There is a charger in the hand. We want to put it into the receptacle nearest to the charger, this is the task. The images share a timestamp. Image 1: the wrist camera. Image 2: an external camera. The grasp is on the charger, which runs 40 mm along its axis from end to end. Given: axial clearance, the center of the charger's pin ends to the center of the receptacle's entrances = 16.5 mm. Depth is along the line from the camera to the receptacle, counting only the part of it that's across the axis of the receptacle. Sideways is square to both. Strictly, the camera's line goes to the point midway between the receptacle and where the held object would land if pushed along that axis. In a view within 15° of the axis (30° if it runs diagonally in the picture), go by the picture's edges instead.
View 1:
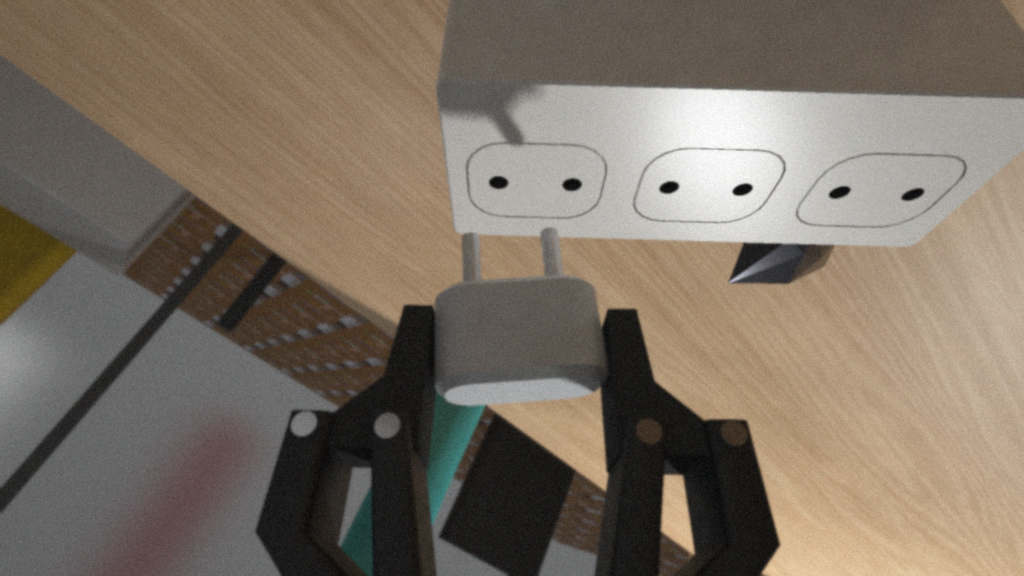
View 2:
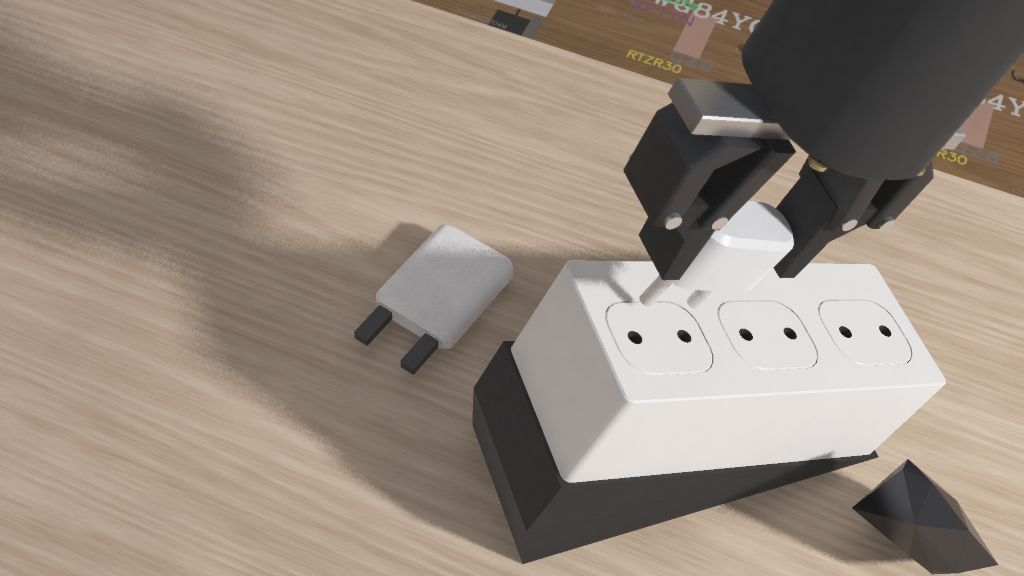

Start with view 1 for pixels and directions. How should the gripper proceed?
Swing the charger's tail end 6° left and 2° closer to the camera, pivoting on its tip. Move the charger 6 mm right and 1 mm farther from the camera. Then guide it straight in.

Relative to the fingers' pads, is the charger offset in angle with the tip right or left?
Left
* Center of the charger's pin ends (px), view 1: (509, 233)
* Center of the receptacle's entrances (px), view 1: (535, 183)
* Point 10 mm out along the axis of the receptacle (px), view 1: (535, 214)
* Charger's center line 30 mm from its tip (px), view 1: (519, 348)
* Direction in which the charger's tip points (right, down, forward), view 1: [-0.07, -0.88, 0.47]
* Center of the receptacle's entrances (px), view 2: (659, 336)
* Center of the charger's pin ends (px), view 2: (668, 302)
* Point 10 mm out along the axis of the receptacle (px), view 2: (675, 317)
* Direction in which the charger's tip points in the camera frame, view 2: [-0.49, 0.60, 0.64]
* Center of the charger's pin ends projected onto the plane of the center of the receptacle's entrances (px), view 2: (643, 336)
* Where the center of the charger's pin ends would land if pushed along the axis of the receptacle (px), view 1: (511, 181)

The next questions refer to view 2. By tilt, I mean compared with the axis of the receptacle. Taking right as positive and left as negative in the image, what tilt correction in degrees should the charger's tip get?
5°

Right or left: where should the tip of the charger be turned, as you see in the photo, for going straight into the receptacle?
right

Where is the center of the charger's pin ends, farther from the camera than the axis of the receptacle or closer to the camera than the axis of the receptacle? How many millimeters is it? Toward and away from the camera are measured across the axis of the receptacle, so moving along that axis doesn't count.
Closer, 5 mm

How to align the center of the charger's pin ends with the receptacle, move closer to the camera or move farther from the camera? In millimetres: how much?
Farther, 5 mm
